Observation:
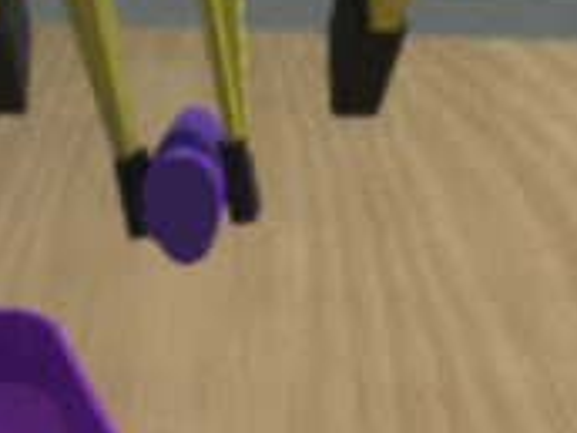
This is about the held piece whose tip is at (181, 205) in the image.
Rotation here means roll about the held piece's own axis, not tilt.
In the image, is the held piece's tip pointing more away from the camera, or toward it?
Toward
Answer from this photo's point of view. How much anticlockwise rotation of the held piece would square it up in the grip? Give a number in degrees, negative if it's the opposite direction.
8.5
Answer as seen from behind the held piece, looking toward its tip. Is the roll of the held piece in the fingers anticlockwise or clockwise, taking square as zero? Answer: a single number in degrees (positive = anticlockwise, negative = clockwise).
8.5
